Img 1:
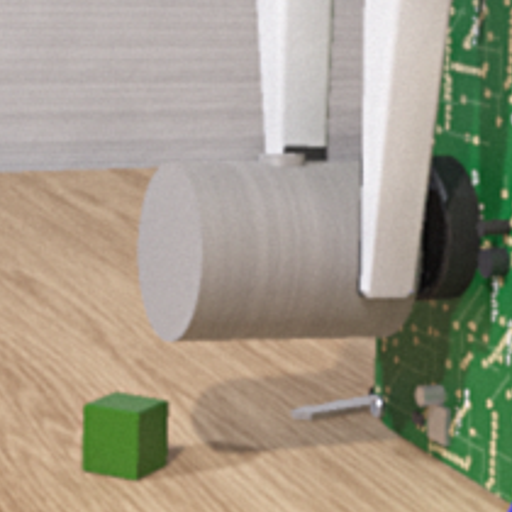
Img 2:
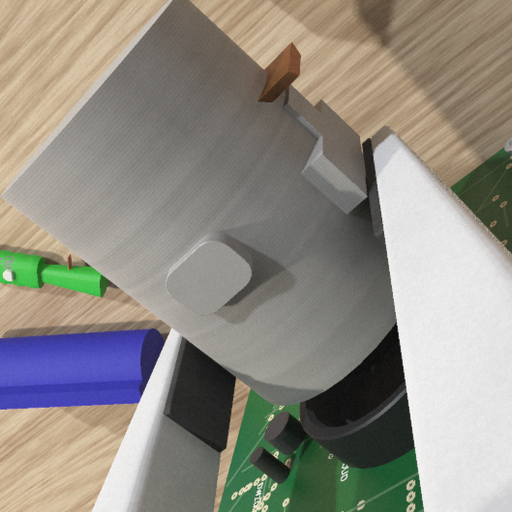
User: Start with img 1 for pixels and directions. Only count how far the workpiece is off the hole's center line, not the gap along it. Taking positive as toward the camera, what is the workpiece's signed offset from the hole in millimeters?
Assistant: -2 mm
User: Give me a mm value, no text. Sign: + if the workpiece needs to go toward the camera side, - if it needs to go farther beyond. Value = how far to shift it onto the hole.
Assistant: 2
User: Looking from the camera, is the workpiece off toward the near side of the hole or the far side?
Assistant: Far side
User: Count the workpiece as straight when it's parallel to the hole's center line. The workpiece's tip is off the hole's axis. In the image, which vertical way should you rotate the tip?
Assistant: Up
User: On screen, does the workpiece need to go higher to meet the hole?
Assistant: Yes
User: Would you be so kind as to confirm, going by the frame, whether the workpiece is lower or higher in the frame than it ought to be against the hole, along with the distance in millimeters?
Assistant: Lower, 5 mm
